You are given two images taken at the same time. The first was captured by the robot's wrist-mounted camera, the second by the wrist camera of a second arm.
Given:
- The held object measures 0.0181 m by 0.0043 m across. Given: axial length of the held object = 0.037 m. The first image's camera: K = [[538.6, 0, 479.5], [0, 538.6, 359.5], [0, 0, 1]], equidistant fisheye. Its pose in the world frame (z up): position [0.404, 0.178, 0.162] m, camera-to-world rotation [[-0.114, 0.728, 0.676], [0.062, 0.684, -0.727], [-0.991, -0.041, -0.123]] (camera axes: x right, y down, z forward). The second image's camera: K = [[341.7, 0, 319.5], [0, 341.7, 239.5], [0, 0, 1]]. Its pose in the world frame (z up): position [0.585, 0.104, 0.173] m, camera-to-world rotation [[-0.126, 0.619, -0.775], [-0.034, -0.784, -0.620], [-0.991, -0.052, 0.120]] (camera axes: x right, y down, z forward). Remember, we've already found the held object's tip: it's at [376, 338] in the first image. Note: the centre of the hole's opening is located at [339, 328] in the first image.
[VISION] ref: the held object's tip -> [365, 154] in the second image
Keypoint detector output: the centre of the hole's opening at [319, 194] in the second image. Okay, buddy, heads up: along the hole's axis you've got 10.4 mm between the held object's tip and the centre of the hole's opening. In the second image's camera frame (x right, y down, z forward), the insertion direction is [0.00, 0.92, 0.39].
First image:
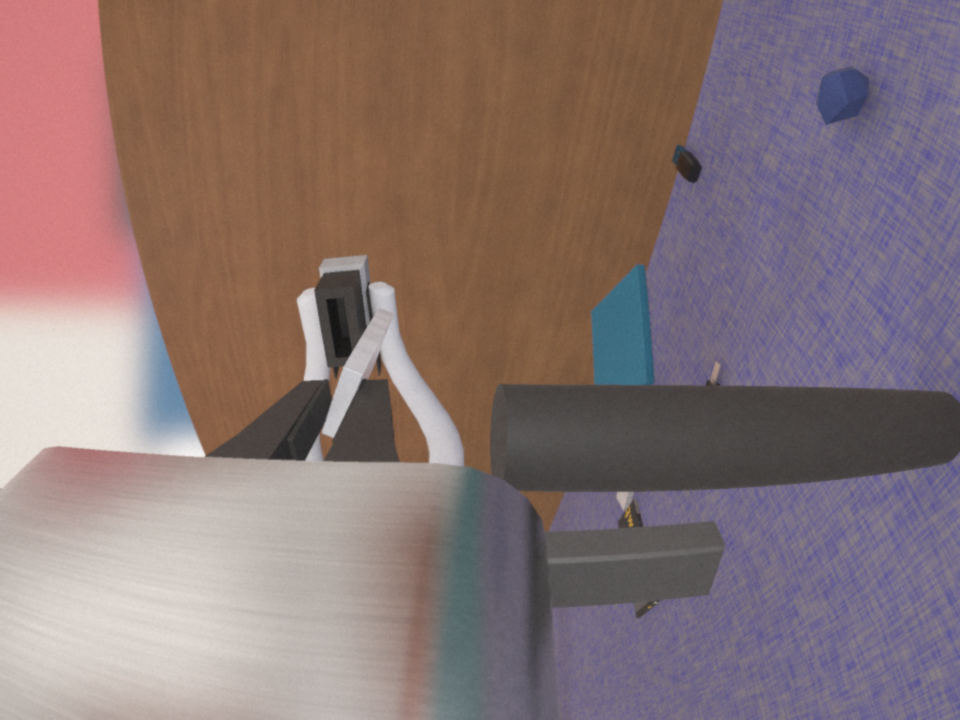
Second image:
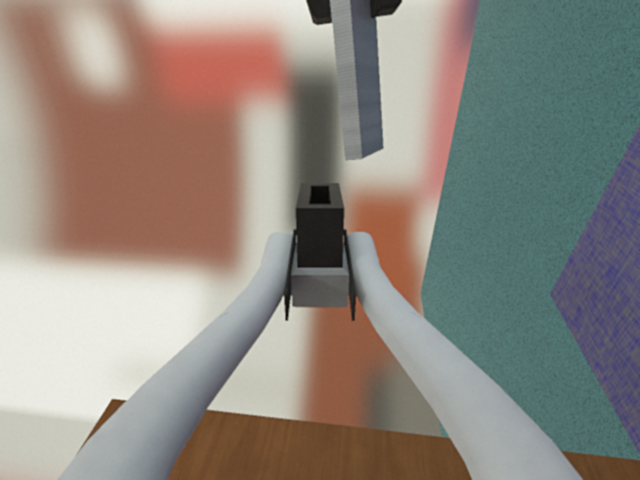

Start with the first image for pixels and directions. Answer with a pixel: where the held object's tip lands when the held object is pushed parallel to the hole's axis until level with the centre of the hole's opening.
[379, 323]
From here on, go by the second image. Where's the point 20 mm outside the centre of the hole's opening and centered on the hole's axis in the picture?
[319, 115]
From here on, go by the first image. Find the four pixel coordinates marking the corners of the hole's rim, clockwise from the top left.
[325, 299], [344, 297], [353, 356], [335, 358]
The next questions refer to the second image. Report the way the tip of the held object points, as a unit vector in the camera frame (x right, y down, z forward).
[0.12, 0.93, 0.34]
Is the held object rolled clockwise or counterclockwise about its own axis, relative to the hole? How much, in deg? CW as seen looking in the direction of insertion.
26 degrees clockwise
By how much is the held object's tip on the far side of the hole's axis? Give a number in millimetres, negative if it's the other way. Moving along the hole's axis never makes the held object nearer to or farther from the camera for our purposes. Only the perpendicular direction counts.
1.4
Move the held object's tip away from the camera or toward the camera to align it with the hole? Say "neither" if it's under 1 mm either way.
Toward
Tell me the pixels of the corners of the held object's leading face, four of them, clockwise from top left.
[345, 160], [369, 150], [383, 149], [362, 159]
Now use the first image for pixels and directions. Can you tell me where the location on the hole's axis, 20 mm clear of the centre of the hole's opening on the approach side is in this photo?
[328, 359]
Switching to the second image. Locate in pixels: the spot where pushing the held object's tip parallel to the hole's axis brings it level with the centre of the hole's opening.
[363, 193]
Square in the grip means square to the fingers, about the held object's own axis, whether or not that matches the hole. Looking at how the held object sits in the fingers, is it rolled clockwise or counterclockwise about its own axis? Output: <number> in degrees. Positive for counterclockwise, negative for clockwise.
-26
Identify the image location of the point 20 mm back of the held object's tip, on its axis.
[359, 69]
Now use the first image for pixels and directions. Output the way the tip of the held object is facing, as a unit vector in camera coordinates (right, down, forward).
[0.03, -0.42, 0.91]
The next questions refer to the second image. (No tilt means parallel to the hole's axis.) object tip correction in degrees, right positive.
-7
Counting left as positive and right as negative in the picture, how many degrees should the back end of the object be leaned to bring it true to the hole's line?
-7°
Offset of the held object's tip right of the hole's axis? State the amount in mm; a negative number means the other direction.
11.8
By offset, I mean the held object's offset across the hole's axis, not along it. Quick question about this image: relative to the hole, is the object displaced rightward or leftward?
It's displaced rightward.
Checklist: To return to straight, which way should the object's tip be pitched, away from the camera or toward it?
The tip should be pitched 2° away from the camera.
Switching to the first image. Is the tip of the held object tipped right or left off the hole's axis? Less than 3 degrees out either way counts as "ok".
Right
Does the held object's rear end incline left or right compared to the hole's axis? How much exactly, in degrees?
7 degrees left
